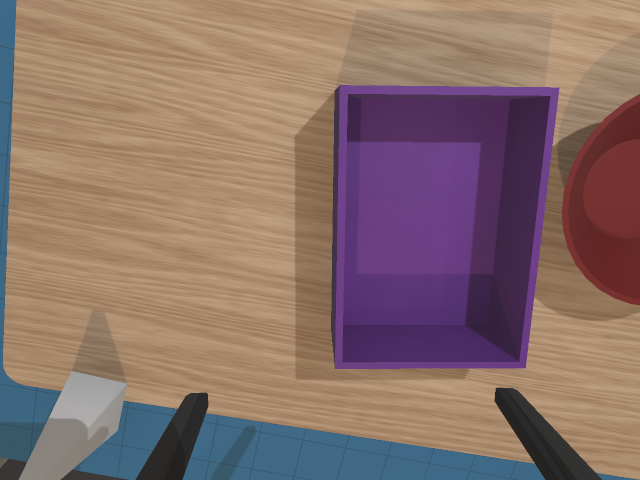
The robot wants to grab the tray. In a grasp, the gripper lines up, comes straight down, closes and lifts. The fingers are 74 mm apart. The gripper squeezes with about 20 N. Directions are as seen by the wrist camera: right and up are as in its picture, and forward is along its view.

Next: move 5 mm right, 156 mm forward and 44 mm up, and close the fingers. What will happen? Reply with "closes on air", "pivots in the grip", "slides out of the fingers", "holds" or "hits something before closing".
holds

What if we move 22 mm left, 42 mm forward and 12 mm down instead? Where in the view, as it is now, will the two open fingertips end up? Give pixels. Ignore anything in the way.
(172, 395) and (387, 391)

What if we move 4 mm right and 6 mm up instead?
(225, 376) and (510, 372)

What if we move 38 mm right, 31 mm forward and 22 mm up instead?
(350, 297) and (578, 294)

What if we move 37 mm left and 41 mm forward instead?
(127, 359) and (344, 355)

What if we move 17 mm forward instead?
(221, 380) and (474, 376)

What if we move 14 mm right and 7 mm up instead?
(263, 371) and (549, 367)

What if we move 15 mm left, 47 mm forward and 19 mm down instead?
(197, 409) and (406, 406)
